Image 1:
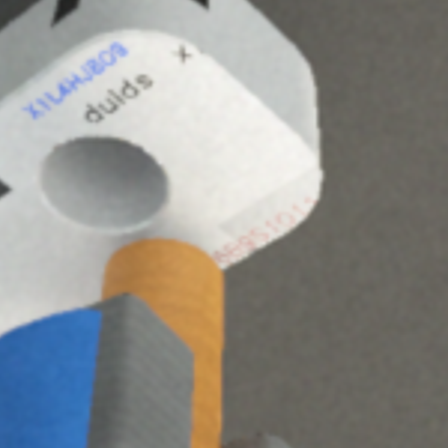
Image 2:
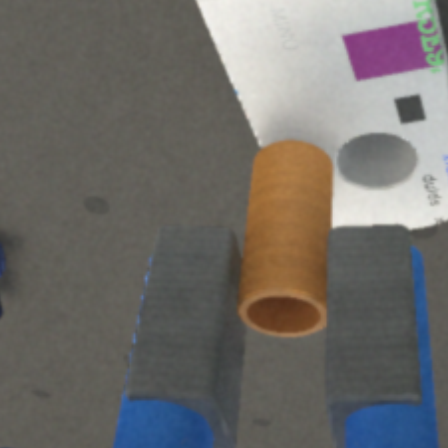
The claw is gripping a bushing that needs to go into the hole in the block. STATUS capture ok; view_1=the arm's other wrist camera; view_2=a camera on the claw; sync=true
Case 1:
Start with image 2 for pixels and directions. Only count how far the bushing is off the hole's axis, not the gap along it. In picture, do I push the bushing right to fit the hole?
Yes

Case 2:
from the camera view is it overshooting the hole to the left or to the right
to the left

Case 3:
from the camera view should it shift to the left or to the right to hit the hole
to the right
